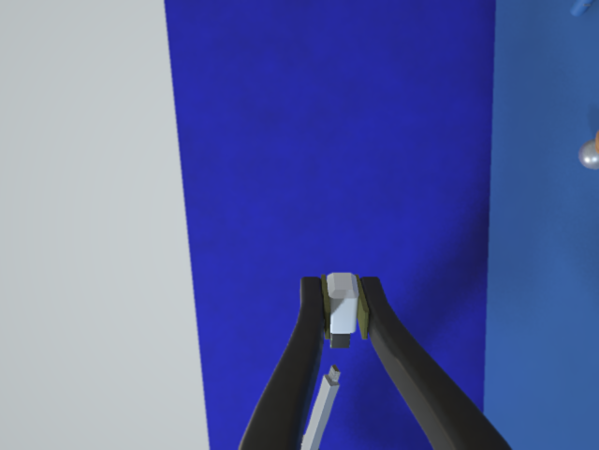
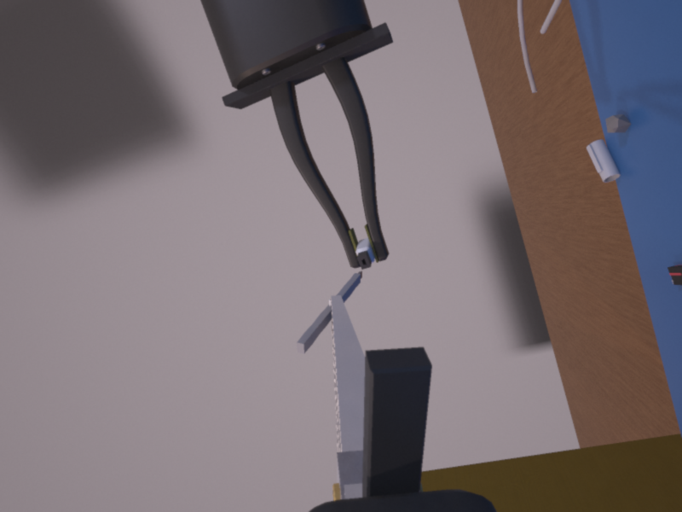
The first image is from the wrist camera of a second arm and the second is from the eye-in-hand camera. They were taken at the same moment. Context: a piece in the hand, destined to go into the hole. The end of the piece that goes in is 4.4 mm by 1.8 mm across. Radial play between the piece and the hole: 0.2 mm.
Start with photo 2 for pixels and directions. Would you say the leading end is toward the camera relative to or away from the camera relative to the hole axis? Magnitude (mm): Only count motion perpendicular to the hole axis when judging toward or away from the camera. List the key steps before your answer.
Photo 2: leading end at (360, 273), hole at (364, 262)
Photo 1: leading end at (335, 368), hole at (339, 338)
Let g be the gap along the axis, d the offset away from photo 2's camera, and s the offset to the right in photo 2
s ≈ -0.4 mm
In photo 2 it looks 6.9 mm out along the axis: 0.47 g + 0.88 d = 6.9
In photo 1 it looks 10.1 mm out along the axis: 0.72 g - 0.55 d - 0.43 s = 10.1
Solving: g = 14.0 mm, d = 0.3 mm
Final answer: 0.3 mm away

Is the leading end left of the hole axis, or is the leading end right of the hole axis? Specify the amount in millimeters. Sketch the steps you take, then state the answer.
Leading end at (360, 273), hole at (364, 262)
Gap along the axis ≈ 14.1 mm
Pushed straight in, it lands at (363, 262)
Its miss has a component of 0.7 px left
Scale that way ≈ 1.64 px/mm
Offset = 0.7 / 1.64 = 0.4 mm
Final answer: 0.4 mm left

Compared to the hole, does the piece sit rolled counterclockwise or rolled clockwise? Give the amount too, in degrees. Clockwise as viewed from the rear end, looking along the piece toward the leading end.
21 deg clockwise

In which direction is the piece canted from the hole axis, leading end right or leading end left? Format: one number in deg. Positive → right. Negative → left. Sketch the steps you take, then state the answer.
Leading end at (360, 273)
50 mm back along its center line: (325, 318)
If it were straight, that would be at (349, 324)
The difference has a component of 25.9 px left
At about 2.09 px/mm, that's 25.9 / 2.09 = 12.4 mm
Its rear end leans asin(12.4 / 50) = 14° that way, so its leading end points right
Final answer: 14
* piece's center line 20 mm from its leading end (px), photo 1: (321, 410)
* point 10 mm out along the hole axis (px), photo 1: (337, 359)
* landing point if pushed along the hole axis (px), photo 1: (337, 338)
